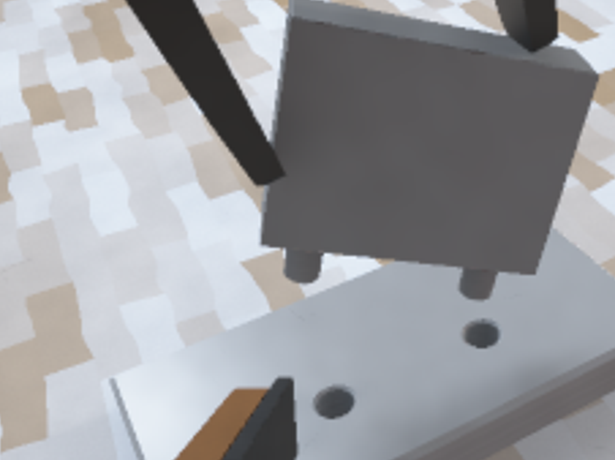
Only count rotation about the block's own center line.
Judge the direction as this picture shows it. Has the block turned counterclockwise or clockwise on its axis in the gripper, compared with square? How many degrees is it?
13° clockwise

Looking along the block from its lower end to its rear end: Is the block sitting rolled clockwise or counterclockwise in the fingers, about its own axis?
Counterclockwise

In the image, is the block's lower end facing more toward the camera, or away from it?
Away
